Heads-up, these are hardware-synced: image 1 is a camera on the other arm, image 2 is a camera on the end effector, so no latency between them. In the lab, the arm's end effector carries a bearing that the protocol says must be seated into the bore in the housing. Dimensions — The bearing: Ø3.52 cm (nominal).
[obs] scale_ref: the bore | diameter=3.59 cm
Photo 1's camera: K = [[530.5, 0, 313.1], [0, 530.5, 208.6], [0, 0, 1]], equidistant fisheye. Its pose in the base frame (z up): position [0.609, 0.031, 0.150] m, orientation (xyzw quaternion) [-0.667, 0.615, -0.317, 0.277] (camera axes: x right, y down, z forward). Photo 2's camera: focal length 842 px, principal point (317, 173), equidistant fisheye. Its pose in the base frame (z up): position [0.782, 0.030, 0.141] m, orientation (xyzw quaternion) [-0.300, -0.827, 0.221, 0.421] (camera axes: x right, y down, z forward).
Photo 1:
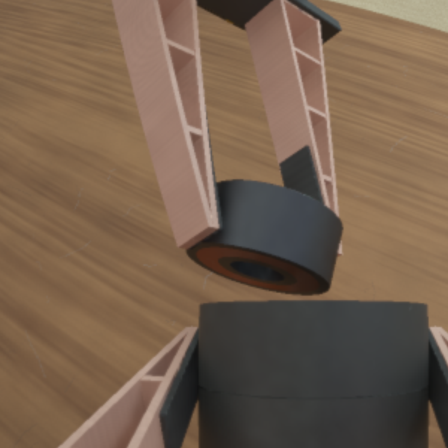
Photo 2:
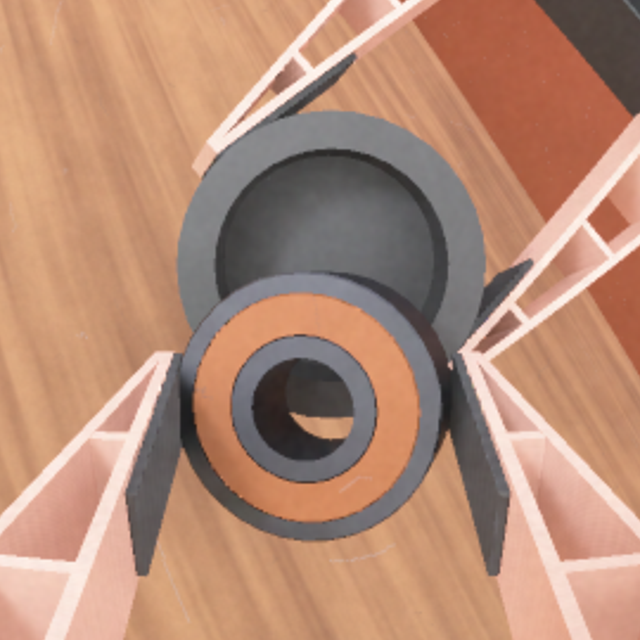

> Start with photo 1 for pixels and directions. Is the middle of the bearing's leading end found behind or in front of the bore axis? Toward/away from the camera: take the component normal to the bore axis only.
Behind

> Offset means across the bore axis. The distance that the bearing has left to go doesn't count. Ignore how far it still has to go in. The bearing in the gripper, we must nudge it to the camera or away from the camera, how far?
To the camera, 13 mm.

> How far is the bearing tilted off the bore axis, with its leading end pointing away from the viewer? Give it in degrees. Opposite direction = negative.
-8
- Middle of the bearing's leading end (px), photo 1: (257, 271)
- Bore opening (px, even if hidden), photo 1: (313, 307)
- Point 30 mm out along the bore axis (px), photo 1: (313, 170)
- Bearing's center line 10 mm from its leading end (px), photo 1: (267, 232)
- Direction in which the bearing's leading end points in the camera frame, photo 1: [-0.22, 0.90, -0.38]
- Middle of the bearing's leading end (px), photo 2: (330, 393)
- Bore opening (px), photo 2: (332, 265)
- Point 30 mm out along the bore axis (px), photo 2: (339, 280)
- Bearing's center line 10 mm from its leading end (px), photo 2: (312, 404)
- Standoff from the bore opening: 9 mm
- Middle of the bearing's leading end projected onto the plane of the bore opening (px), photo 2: (328, 381)
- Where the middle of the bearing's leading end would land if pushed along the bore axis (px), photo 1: (256, 309)

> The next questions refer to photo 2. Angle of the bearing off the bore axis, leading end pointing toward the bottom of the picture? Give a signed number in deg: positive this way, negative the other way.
+4

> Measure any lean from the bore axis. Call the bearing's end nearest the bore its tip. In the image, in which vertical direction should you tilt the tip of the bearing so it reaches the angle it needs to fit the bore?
Up
